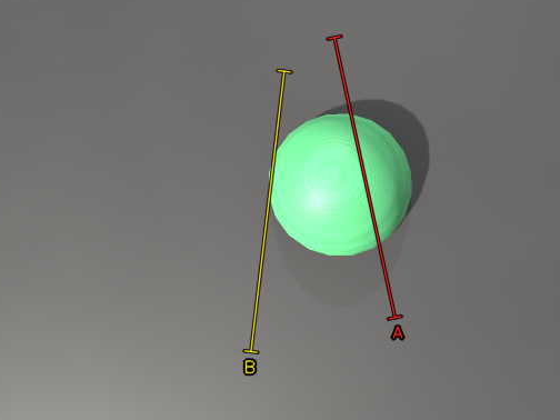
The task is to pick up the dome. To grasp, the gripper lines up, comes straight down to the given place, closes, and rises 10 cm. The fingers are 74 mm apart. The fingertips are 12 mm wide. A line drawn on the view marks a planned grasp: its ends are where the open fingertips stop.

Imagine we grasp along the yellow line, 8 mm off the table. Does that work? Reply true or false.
false
